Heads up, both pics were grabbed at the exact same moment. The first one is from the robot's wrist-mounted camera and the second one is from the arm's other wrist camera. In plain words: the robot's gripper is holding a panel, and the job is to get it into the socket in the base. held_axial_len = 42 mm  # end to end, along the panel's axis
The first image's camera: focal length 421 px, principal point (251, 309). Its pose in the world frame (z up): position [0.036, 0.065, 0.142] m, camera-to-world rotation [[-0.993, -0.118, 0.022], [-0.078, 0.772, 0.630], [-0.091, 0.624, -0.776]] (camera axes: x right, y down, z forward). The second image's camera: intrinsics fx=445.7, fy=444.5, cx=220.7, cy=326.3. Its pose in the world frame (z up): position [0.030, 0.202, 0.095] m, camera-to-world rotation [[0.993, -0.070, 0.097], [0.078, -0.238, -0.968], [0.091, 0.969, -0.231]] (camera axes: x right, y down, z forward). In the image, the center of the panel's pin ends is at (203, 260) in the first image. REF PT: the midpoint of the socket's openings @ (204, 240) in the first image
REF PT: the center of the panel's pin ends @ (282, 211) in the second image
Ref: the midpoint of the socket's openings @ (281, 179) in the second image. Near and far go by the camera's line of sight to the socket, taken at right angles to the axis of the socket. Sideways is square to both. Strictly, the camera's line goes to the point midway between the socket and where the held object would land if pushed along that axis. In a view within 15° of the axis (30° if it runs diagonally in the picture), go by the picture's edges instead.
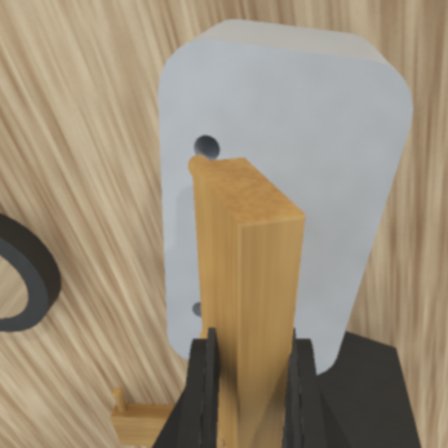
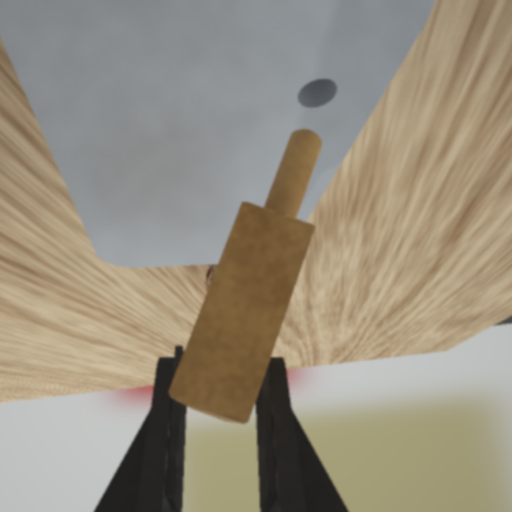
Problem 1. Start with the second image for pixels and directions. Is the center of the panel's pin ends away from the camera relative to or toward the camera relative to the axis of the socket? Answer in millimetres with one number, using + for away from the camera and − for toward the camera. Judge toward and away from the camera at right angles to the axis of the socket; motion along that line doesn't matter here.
-1.5

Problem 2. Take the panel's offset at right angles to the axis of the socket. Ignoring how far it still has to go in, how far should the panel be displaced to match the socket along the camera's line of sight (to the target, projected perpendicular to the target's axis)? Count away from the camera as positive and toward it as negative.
+1.5 mm

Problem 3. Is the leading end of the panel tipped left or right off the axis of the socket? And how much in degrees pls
Right, 25°

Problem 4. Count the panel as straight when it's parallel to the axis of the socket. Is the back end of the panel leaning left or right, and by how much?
Left, 25°

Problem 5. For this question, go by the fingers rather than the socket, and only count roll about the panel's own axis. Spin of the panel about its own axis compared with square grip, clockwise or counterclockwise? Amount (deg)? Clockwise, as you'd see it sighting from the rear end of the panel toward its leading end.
Clockwise, 1°

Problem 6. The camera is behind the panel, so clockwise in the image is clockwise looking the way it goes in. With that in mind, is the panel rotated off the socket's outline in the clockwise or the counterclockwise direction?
It's rotated off in the counterclockwise direction.

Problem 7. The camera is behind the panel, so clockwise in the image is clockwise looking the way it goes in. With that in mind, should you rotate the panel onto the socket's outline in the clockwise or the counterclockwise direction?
Rotate it in the clockwise direction.
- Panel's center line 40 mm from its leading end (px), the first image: (260, 369)
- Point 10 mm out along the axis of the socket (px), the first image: (196, 260)
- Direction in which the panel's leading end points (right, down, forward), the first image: [-0.34, -0.57, 0.74]
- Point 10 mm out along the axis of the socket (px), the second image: (288, 224)
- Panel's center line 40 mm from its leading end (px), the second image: (212, 403)
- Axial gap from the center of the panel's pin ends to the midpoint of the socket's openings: 7.8 mm
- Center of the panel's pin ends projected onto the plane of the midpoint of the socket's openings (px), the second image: (277, 176)
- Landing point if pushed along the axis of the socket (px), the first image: (208, 244)

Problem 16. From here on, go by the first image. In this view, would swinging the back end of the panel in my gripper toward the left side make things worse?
No

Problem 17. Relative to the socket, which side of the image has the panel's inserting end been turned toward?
Left
